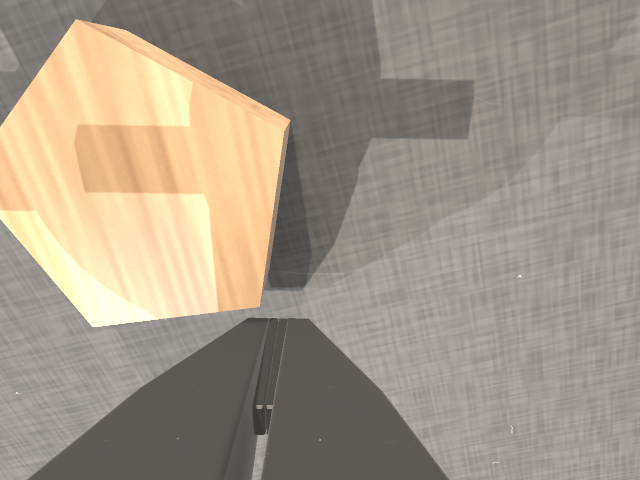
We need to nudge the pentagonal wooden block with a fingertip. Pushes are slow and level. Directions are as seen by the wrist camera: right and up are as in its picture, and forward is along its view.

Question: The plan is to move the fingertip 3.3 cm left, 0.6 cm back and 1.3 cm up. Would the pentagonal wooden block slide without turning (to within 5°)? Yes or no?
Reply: No
